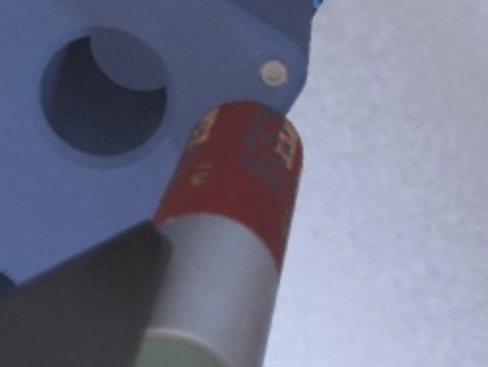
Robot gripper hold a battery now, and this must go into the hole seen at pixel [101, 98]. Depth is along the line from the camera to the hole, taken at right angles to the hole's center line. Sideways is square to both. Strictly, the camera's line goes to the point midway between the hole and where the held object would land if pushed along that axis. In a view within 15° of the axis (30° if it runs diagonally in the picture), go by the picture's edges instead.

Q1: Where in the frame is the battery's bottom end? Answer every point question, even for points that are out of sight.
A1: (245, 153)
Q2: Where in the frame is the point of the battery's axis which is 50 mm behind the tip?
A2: (189, 329)
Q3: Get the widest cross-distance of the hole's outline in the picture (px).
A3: 129 px
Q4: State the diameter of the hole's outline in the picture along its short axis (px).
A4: 121 px
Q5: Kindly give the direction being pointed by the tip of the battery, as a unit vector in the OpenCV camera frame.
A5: [0.05, -0.27, 0.96]
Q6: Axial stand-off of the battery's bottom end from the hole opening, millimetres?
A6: 1.9 mm
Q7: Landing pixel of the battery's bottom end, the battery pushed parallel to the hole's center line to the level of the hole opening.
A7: (246, 150)
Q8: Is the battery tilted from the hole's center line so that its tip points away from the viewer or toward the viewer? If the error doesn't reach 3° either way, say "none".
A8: toward
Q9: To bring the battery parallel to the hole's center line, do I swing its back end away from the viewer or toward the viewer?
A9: toward
